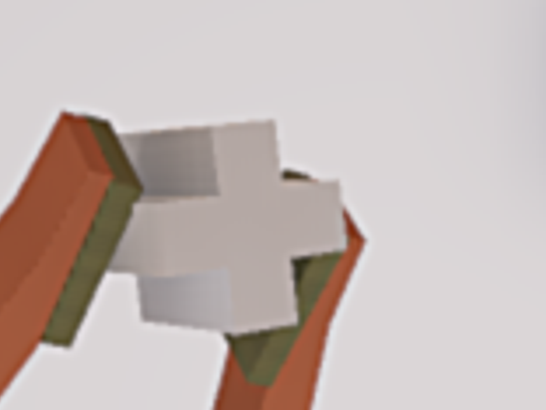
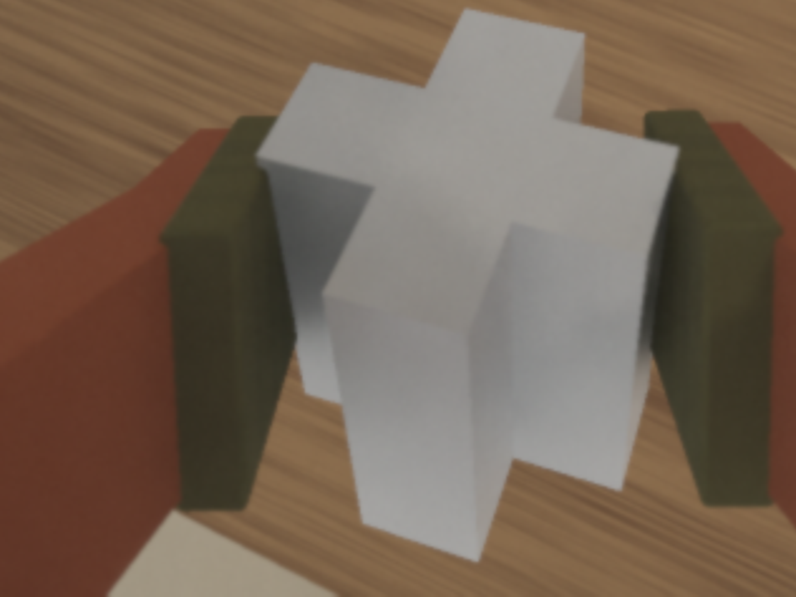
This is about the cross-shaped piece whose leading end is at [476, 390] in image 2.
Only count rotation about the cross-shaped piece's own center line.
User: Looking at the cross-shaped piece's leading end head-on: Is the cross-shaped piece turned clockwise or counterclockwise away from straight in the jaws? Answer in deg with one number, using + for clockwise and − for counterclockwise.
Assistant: -19
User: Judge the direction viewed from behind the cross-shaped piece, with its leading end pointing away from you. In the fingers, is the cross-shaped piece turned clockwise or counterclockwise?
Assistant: clockwise
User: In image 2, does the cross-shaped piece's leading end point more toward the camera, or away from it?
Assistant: away
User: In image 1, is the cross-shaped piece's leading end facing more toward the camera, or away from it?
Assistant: toward
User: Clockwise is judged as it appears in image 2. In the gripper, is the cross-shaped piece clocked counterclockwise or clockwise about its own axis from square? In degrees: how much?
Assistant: clockwise, 19 degrees
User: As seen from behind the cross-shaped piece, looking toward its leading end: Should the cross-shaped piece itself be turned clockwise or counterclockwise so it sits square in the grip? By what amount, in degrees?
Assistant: counterclockwise, 19 degrees
